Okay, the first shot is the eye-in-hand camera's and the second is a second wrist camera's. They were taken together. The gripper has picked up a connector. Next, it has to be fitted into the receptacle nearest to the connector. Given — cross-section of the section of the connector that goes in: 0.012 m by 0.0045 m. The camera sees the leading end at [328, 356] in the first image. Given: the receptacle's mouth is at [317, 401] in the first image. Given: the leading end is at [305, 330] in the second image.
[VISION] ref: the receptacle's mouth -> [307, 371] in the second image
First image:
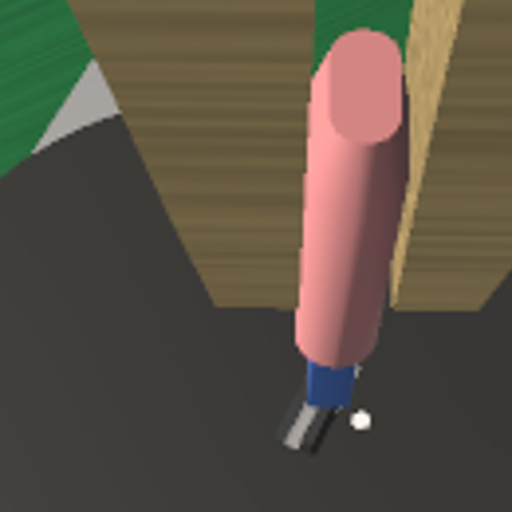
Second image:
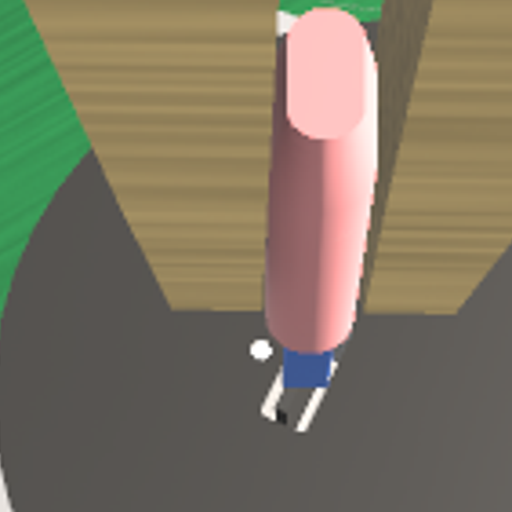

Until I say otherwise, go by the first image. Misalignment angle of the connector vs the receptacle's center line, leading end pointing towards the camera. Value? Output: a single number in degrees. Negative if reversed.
-1
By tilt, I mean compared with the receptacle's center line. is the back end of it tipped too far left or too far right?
left
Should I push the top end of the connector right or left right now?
Right
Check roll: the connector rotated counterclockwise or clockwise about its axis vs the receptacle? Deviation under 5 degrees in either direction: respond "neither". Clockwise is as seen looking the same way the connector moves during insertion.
Counterclockwise
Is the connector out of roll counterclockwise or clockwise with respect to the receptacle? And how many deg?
Counterclockwise, 24 degrees
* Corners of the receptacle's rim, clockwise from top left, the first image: [320, 347], [361, 366], [314, 457], [272, 438]
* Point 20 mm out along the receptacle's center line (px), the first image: [336, 316]
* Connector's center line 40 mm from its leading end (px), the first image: [359, 128]
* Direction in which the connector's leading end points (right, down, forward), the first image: [0.01, 0.33, 0.94]
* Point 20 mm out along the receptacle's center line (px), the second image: [305, 294]
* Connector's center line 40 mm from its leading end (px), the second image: [322, 114]
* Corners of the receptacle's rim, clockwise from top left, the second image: [310, 310], [354, 328], [304, 433], [259, 414]
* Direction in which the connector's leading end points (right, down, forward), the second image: [0.05, 0.25, 0.97]
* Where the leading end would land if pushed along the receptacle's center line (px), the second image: [306, 371]
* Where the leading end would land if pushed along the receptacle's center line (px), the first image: [317, 401]
